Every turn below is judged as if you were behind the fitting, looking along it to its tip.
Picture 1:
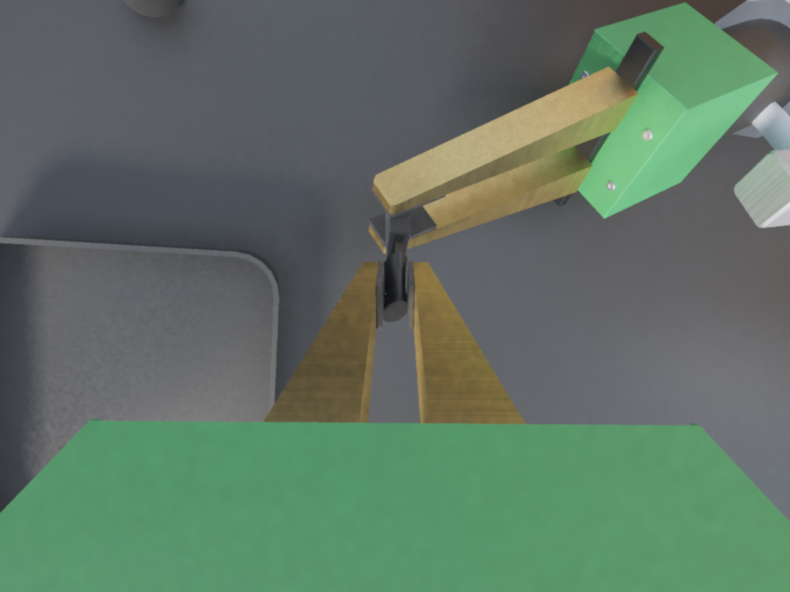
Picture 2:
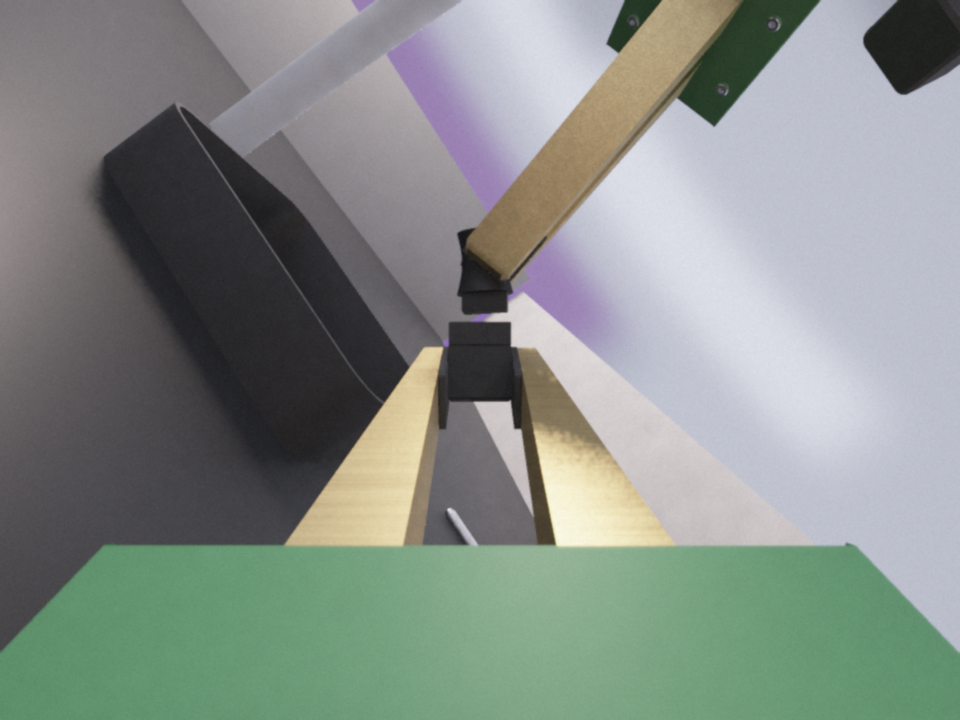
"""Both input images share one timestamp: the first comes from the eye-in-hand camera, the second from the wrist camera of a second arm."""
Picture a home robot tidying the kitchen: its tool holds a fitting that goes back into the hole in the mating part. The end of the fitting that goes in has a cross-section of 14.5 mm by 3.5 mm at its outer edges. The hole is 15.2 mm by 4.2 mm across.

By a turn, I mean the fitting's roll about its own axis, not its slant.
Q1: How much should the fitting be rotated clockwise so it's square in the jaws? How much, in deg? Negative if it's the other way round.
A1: -16

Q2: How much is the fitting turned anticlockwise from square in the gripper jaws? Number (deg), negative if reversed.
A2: -16
